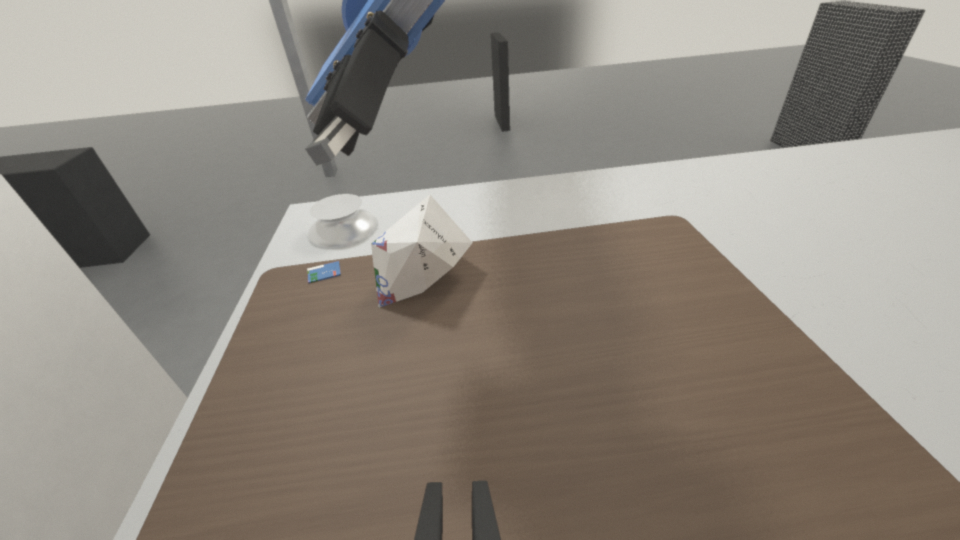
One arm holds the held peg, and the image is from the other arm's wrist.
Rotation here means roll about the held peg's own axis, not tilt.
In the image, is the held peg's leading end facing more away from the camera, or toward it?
Toward

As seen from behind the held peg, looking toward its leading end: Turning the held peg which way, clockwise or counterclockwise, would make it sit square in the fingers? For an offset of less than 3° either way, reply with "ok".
Clockwise
